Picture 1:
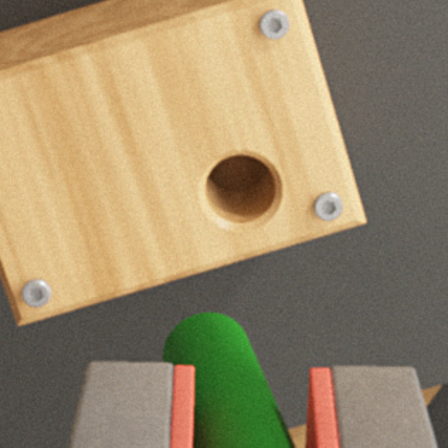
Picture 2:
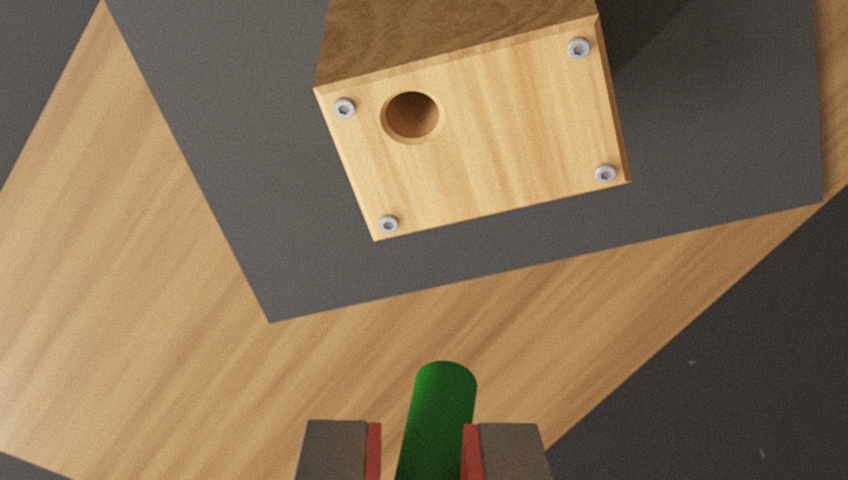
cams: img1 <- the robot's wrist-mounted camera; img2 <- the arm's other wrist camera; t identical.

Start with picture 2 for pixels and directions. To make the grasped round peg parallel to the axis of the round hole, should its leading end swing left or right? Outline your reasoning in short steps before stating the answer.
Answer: Leading end at [447, 378]
20 mm back along its center line: [430, 473]
If it were straight, that would be at [449, 475]
The difference has a component of 18.7 px left
At about 6.79 px/mm, that's 18.7 / 6.79 = 2.8 mm
Its back end leans asin(2.8 / 20) = 8° that way, so its leading end points right
Answer: left

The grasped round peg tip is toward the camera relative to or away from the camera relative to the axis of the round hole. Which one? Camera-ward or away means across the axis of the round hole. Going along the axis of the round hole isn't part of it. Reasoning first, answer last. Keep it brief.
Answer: Picture 2: leading end at [447, 378], round hole at [412, 117]
Picture 1: leading end at [204, 349], round hole at [240, 191]
Let g be the gap along the axis, d the offset away from picture 2's camera, and s the offset to the right in picture 2
s ≈ 6.6 mm
In picture 2 it looks 42.1 mm out along the axis: 0.5 g + 0.86 d - 0.03 s = 42.1
In picture 1 it looks 17.9 mm out along the axis: 0.29 g - 0.95 d - 0.09 s = 17.9
Solving: g = 77.4 mm, d = 4.2 mm
Answer: away

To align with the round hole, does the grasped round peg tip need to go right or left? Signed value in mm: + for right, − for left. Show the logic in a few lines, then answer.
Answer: Leading end at [447, 378], round hole at [412, 117]
Gap along the axis ≈ 77.4 mm
Pushed straight in, it lands at [441, 132]
Its miss has a component of 29.3 px right
Scale that way ≈ 4.47 px/mm
Offset = 29.3 / 4.47 = 6.6 mm
Answer: -6.6
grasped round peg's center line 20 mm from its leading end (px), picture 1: [232, 426]
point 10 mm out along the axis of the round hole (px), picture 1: [242, 208]
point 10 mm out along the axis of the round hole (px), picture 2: [411, 141]
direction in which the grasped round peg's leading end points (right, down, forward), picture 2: [0.14, -0.59, 0.80]
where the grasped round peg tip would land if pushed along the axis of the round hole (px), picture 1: [201, 169]

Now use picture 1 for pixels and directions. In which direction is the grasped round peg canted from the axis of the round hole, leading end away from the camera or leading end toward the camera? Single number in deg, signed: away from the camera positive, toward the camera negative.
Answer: -1
